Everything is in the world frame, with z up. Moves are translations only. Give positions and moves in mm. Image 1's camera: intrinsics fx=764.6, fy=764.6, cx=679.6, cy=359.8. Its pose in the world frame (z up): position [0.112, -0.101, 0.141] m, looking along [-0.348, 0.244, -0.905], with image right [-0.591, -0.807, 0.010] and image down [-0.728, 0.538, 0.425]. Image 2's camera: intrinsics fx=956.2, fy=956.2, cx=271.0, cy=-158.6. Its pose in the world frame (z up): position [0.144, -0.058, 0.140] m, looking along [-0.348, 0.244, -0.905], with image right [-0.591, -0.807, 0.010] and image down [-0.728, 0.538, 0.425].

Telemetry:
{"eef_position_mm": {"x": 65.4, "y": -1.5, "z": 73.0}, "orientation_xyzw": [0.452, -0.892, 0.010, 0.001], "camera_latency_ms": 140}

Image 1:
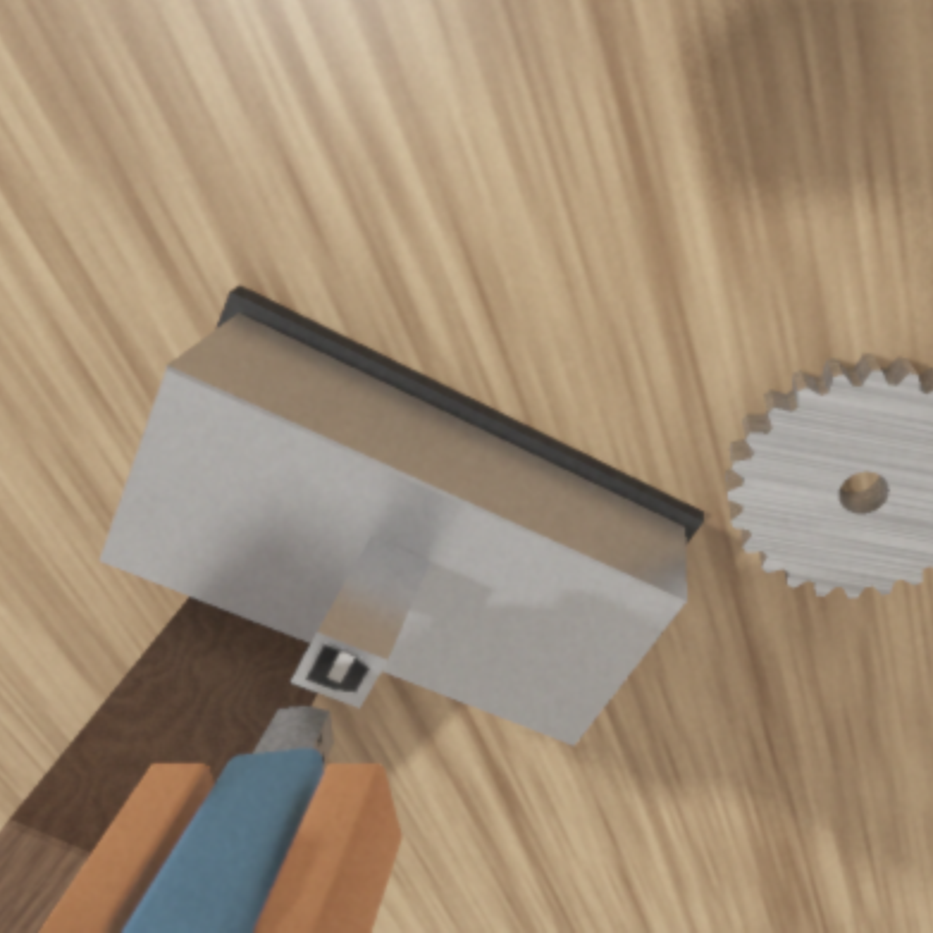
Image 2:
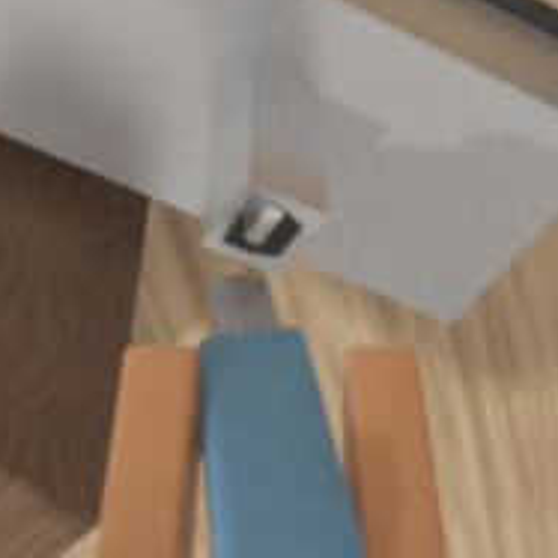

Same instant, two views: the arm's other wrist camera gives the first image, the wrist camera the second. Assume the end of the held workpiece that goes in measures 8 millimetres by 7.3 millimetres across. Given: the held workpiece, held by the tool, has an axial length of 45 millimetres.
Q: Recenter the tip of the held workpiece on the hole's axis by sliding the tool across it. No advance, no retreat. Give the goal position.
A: {"x": 67.6, "y": -7.2, "z": 73.0}
